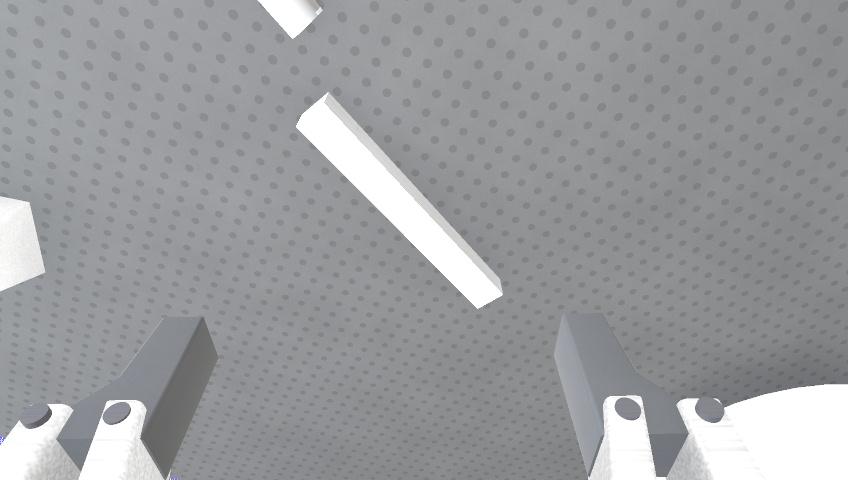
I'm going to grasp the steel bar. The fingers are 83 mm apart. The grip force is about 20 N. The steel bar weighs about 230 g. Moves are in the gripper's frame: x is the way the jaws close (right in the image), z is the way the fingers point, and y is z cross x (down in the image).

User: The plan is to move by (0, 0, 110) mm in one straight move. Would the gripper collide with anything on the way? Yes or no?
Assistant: No

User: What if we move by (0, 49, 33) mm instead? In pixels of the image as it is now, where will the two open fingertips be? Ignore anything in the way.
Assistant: (280, 366) and (516, 364)

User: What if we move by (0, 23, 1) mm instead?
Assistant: (234, 396) and (544, 393)
